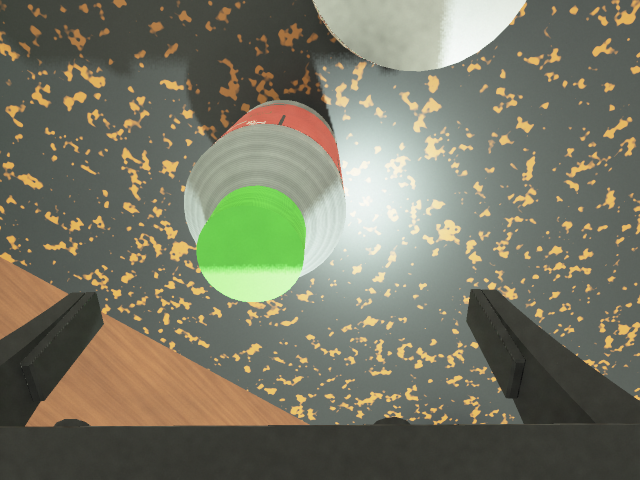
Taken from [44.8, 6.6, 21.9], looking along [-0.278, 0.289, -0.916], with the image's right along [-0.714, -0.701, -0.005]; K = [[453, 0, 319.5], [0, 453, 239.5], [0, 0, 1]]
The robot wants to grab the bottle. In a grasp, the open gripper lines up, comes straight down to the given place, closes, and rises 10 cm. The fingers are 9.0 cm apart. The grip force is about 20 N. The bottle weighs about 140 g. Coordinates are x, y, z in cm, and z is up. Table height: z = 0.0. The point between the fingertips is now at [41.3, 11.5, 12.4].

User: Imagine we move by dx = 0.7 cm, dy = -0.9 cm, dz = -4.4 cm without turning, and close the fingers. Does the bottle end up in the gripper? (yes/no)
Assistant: yes

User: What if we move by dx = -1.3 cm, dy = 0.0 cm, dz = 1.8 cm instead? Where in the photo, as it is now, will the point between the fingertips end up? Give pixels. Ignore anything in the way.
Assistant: [321, 386]

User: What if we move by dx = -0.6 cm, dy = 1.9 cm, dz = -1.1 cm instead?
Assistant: [259, 339]

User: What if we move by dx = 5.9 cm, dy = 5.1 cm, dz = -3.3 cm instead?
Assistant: [41, 235]
